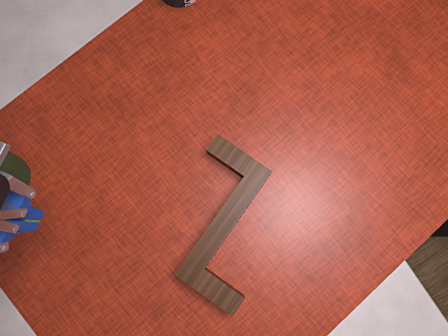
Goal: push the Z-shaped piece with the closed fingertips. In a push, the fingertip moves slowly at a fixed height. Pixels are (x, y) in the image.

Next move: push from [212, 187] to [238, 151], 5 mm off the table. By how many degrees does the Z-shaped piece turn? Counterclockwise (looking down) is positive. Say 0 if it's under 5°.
-7
